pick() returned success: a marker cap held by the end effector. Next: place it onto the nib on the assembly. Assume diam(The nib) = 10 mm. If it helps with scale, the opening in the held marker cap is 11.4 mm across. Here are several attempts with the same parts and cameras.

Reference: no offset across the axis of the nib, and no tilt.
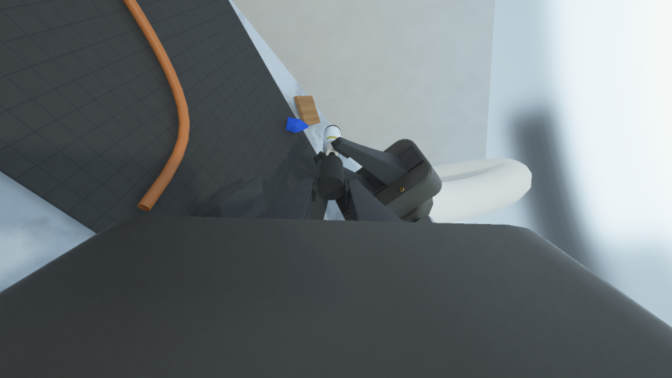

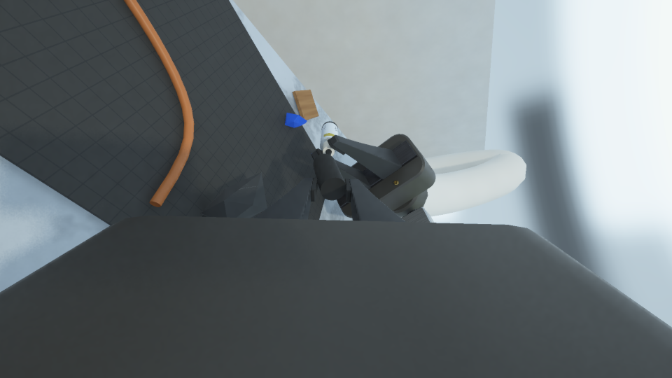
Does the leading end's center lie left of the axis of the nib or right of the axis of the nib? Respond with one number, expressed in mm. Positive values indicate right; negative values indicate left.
-3
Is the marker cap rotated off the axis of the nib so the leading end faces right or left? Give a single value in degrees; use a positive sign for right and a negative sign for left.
-11
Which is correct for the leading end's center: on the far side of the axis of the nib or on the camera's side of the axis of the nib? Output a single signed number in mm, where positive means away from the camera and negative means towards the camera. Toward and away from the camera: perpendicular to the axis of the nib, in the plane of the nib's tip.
-4
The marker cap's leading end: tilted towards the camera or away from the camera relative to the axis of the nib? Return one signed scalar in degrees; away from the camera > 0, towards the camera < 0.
1
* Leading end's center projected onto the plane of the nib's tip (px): (325, 150)
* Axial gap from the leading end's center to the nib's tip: 22 mm
